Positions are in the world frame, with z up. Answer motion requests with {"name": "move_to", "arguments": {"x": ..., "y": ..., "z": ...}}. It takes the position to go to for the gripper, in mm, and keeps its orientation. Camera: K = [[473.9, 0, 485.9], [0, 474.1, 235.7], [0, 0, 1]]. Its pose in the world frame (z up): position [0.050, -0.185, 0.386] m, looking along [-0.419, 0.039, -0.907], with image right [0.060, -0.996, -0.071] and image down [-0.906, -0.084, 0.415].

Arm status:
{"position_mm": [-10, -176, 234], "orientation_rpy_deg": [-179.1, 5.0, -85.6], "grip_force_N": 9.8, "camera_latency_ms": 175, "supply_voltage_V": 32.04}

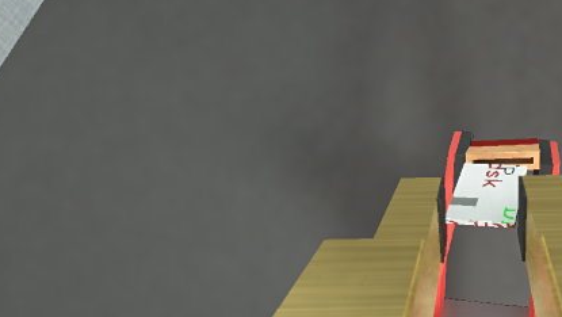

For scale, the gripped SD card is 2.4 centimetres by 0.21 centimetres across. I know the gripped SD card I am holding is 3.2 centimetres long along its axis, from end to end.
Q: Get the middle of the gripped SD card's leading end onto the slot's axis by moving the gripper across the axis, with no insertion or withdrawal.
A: {"name": "move_to", "arguments": {"x": -10, "y": -178, "z": 234}}
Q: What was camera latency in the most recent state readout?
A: 175 ms
